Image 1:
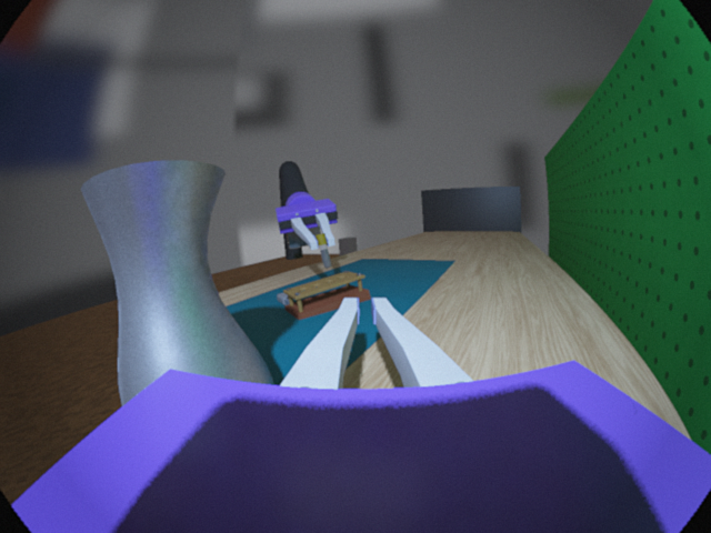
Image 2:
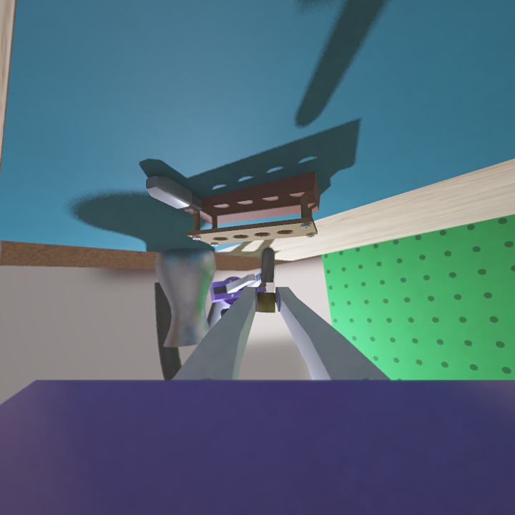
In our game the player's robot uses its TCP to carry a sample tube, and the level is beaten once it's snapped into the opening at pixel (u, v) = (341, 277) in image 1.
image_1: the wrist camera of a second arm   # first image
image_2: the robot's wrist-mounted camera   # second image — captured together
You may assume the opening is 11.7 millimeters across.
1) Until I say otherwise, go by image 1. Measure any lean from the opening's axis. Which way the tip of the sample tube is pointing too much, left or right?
It points too much to the right.
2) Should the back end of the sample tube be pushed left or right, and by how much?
Right, 4.2°
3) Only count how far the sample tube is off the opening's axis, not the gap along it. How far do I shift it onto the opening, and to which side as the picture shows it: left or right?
15 mm to the right
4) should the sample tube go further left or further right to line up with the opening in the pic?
further right
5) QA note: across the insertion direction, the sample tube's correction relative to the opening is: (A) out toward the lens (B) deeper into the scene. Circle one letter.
A
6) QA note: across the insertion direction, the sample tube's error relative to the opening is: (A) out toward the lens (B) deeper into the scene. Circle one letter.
B
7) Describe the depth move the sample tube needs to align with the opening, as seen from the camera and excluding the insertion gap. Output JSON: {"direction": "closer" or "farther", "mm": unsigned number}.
{"direction": "closer", "mm": 7}
